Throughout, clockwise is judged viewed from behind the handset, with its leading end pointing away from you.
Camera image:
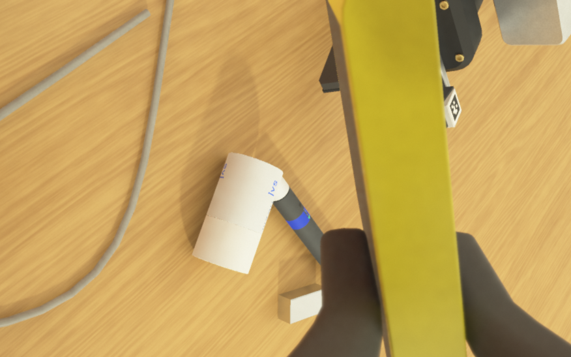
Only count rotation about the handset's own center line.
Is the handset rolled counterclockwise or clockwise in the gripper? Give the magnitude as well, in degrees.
11.6° counterclockwise
